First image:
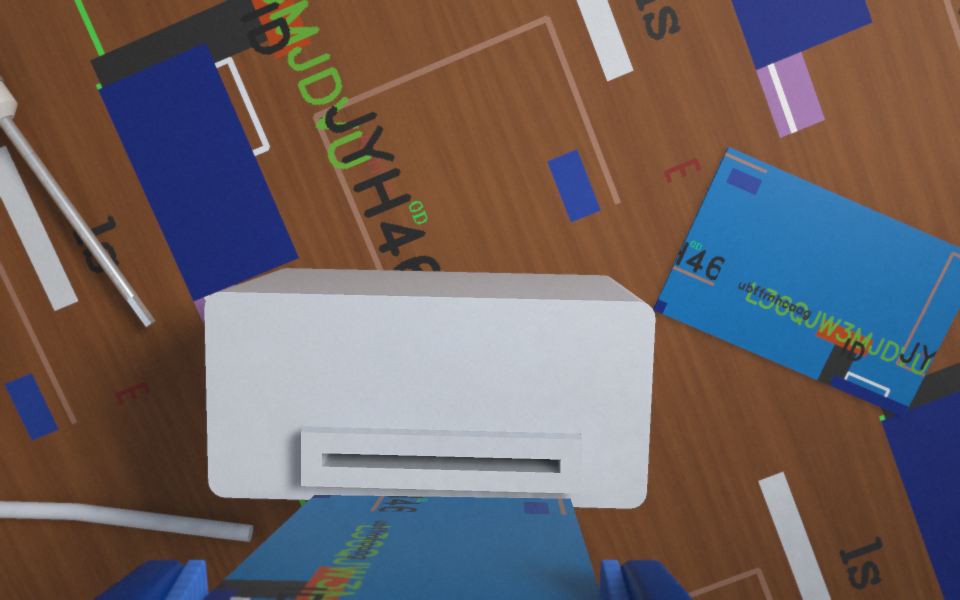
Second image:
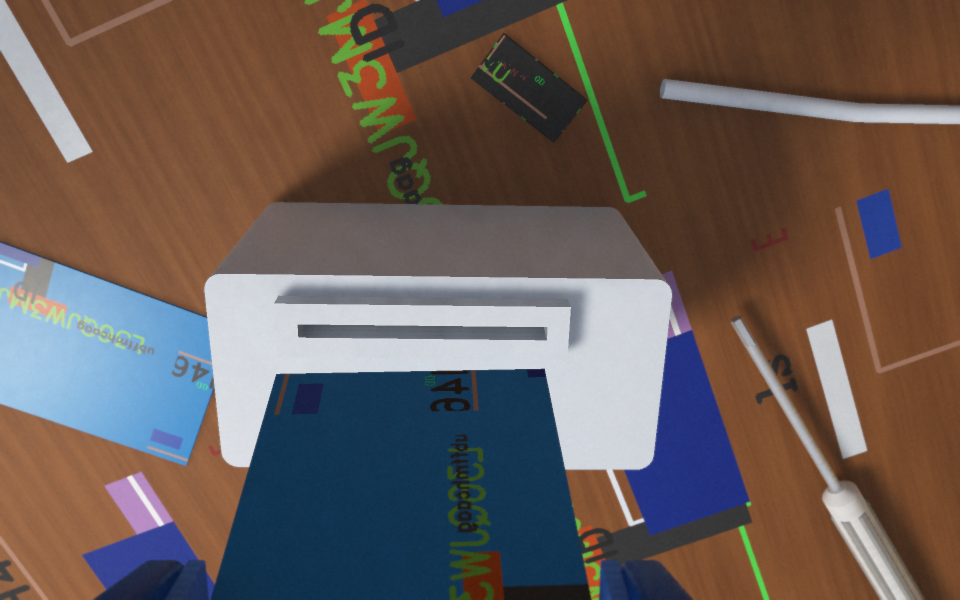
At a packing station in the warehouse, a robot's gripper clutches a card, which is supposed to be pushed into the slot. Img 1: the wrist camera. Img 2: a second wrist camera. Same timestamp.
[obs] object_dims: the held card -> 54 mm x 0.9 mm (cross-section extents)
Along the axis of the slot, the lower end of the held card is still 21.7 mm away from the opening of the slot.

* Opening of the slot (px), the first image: (440, 463)
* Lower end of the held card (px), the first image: (441, 498)
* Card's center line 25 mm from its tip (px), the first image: (430, 529)
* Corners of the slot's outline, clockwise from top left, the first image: (321, 453), (560, 459), (560, 472), (321, 466)
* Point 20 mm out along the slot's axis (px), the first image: (435, 493)
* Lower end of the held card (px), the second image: (411, 372)
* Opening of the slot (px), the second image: (423, 332)
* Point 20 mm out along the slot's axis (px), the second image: (419, 371)
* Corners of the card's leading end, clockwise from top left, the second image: (283, 373), (537, 368), (537, 371), (283, 376)
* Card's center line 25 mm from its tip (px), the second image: (407, 452)
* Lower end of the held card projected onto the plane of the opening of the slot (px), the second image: (416, 330)
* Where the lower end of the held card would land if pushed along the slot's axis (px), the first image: (447, 465)
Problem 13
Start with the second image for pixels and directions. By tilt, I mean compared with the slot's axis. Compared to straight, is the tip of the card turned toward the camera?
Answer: Yes
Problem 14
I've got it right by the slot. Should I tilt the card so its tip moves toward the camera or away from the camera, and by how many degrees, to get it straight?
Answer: Tip away from the camera, 7.8°
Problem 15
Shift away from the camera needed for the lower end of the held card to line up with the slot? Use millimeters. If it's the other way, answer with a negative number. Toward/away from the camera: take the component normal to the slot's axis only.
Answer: 0.4
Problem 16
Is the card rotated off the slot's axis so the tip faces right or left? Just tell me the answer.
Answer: Left
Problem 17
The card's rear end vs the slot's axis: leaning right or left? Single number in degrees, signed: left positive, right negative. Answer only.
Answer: -2.2
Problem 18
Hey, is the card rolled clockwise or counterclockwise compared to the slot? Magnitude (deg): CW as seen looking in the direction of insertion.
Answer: 1.1° counterclockwise
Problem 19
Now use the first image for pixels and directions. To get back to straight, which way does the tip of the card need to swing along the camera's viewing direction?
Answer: Toward the camera
